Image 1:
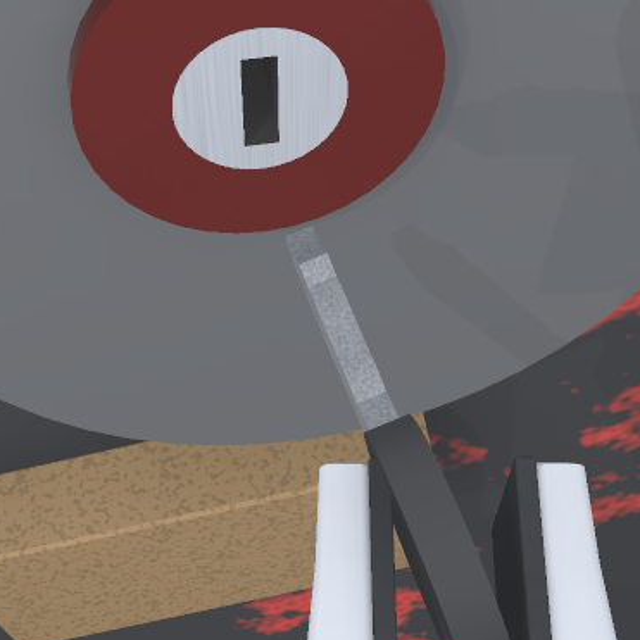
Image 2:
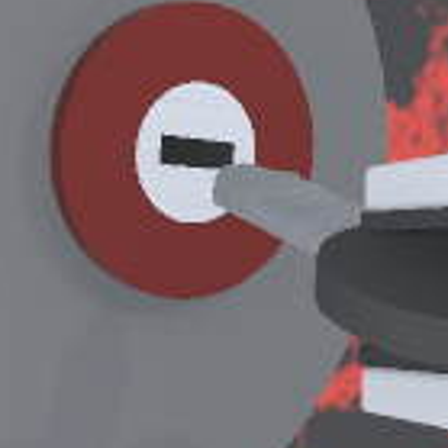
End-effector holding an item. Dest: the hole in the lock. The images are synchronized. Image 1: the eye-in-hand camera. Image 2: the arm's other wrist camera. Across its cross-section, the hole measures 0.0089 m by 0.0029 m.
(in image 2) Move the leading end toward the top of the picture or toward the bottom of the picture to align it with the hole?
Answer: Up

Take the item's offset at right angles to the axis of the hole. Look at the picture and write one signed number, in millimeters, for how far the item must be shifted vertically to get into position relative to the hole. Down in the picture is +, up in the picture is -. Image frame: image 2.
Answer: -2 mm

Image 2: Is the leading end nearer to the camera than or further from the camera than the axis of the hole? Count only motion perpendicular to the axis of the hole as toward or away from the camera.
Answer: Nearer

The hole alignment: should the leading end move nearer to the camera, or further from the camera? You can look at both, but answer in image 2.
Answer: Further

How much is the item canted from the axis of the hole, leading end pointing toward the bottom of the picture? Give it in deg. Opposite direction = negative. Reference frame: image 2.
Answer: -10

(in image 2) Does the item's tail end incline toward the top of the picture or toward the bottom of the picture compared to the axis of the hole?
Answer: Down

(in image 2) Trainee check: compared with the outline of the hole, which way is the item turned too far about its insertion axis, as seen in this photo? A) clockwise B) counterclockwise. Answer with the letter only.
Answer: B

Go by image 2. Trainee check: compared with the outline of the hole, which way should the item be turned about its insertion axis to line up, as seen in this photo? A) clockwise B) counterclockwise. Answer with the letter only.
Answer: A

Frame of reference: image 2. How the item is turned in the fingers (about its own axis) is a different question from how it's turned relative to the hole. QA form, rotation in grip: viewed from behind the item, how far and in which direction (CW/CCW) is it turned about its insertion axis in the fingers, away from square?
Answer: 12° CCW

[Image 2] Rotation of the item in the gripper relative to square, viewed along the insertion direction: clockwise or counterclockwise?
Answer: Counterclockwise
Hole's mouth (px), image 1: (260, 102)
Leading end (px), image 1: (301, 240)
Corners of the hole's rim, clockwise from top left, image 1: (240, 59), (277, 55), (279, 142), (244, 146)
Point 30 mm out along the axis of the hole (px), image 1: (322, 418)
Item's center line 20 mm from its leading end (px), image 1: (390, 447)
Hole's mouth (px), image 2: (197, 153)
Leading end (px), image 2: (234, 176)
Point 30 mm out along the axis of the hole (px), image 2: (400, 182)
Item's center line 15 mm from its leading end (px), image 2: (334, 224)
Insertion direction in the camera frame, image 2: [-0.65, -0.15, 0.75]
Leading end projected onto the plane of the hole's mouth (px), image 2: (167, 165)
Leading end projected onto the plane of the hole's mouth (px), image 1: (279, 132)
